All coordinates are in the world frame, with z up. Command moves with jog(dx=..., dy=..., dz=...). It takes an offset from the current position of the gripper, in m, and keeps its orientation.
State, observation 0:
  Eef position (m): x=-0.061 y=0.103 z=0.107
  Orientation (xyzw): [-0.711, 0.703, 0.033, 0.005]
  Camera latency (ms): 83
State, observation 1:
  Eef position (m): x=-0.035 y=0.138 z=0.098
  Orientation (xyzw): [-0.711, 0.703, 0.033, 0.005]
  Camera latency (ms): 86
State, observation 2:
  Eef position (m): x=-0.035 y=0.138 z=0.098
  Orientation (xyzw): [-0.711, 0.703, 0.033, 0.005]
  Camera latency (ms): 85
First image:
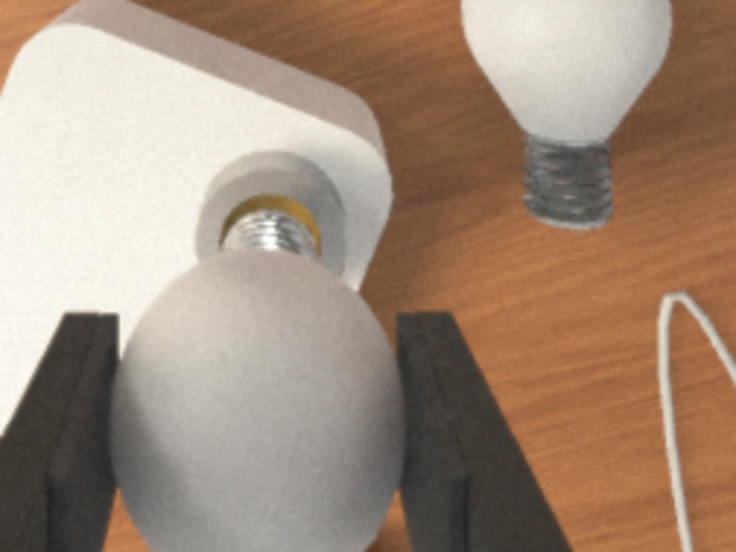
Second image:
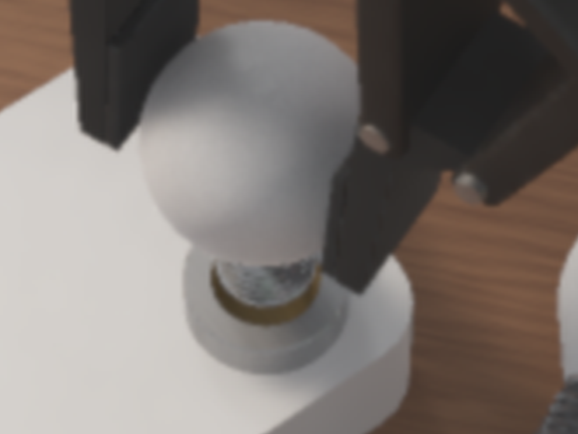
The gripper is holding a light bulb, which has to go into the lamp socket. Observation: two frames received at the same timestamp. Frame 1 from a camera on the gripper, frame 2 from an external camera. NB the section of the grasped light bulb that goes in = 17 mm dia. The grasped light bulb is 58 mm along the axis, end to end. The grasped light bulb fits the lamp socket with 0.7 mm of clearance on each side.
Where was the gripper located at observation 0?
x=-0.061 y=0.103 z=0.107
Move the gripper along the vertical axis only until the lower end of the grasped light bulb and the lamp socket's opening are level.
jog(dx=0.000, dy=0.000, dz=-0.004)
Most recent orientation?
[-0.711, 0.703, 0.033, 0.005]
